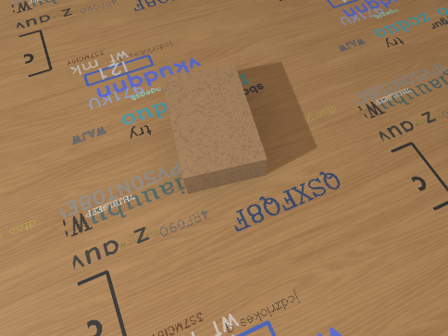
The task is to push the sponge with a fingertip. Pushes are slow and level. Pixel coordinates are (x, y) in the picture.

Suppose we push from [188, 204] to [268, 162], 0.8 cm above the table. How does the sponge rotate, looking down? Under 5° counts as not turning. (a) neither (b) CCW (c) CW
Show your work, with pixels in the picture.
In the picture, it goes mostly right.
The center of mass is at [212, 126].
The push's line passes below the center of mass.
Pushing right, below the center of mass, turns it counterclockwise.
Answer: b
